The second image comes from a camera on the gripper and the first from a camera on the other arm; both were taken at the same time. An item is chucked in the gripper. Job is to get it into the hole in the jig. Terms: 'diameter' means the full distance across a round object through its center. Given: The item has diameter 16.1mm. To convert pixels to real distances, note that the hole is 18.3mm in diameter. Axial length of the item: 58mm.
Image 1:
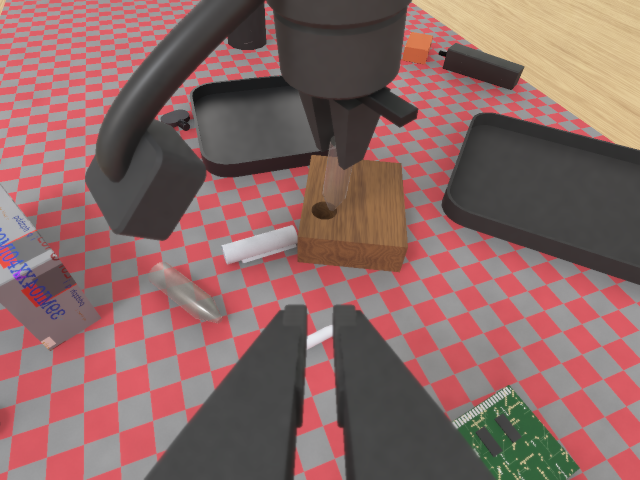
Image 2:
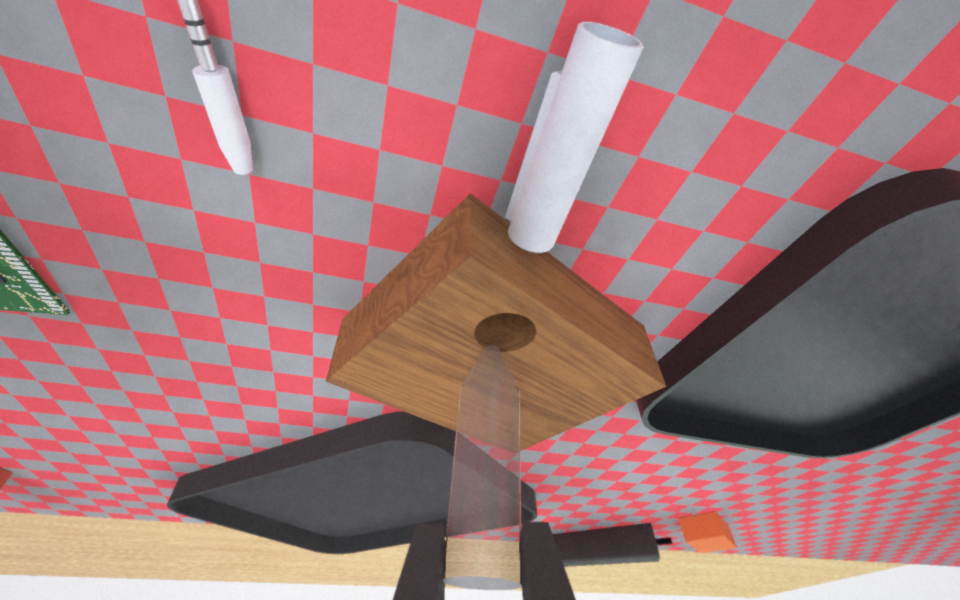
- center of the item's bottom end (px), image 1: [331, 208]
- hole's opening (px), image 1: [324, 210]
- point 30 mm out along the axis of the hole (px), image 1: [326, 177]
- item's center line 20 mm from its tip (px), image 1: [335, 188]
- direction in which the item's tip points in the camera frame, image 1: [-0.10, 0.62, 0.78]
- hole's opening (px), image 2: [505, 333]
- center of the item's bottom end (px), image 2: [491, 348]
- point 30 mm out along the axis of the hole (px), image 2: [512, 430]
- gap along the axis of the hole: 3 mm
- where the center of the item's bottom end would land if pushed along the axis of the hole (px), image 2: [491, 340]
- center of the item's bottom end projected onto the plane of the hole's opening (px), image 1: [331, 211]
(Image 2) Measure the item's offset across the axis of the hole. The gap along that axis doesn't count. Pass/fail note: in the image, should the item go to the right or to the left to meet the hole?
To the right
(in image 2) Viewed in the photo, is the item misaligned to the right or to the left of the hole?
Left
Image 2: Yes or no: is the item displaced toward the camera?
No
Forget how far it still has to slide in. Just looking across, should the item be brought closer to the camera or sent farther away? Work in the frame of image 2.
closer
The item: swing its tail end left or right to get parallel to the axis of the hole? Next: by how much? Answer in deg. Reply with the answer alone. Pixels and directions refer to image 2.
4.1° right
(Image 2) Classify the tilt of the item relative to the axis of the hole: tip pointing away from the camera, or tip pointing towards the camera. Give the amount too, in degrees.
0.6° towards
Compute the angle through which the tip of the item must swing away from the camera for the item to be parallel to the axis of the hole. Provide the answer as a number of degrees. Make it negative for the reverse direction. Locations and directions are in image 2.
+0.6
